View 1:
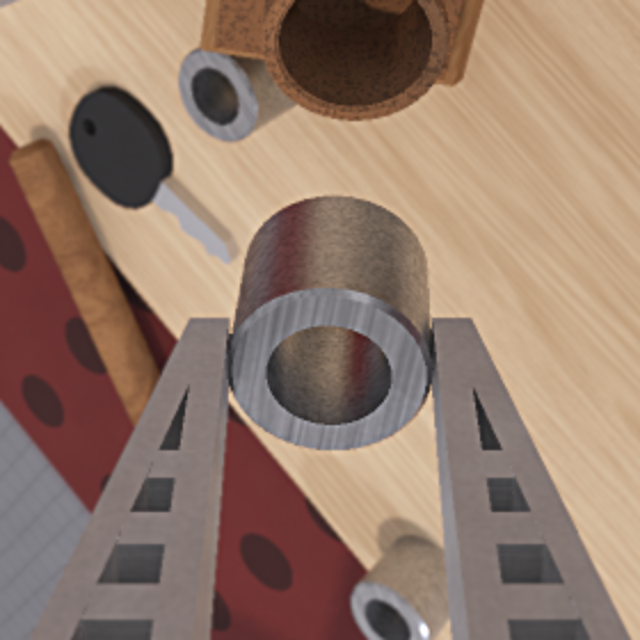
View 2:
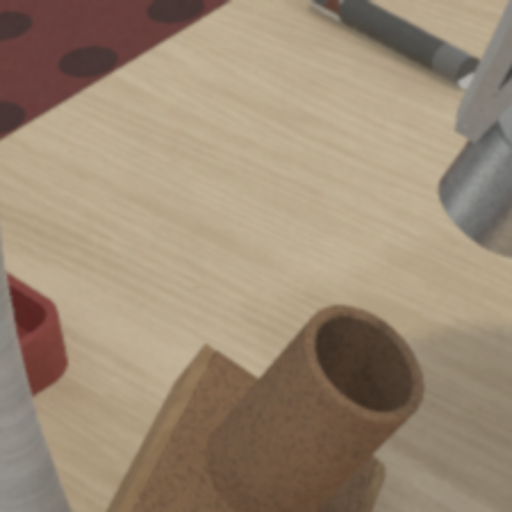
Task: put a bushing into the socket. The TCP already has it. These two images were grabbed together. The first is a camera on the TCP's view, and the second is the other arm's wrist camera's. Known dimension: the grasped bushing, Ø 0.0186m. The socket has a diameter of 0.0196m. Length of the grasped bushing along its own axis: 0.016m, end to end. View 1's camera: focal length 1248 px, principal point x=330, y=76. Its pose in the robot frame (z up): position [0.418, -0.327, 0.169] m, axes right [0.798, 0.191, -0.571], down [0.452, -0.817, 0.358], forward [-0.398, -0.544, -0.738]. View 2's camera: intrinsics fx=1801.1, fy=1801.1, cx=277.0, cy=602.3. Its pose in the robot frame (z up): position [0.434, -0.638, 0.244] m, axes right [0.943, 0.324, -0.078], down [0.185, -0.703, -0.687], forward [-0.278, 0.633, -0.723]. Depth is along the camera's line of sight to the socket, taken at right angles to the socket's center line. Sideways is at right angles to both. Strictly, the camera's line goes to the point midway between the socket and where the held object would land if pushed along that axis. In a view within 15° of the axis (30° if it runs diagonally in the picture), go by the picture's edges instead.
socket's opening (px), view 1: x=355, y=45
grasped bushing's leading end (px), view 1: x=336, y=273
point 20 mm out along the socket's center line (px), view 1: x=358, y=136
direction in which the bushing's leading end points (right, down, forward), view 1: [0.04, -0.45, 0.89]
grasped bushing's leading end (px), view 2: x=489, y=214
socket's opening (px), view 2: x=366, y=361
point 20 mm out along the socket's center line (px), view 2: x=430, y=292
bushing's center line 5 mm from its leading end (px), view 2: x=507, y=190
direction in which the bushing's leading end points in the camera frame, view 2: [-0.46, 0.56, 0.68]
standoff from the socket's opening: 40.8 mm
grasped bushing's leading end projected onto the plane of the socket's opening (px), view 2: x=351, y=364
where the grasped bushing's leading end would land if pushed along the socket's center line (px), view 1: x=334, y=60
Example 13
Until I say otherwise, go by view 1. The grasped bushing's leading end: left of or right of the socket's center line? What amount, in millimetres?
2.7 mm left
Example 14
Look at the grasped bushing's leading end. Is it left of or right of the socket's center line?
left
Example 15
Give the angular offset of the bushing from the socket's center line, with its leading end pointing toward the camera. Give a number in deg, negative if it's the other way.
-6
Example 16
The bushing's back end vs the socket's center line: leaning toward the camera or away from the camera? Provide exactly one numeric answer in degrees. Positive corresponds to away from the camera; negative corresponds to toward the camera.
-6
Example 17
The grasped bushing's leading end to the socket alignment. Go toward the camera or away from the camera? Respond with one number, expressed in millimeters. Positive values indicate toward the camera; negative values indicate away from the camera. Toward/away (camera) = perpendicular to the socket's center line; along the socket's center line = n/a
2.2
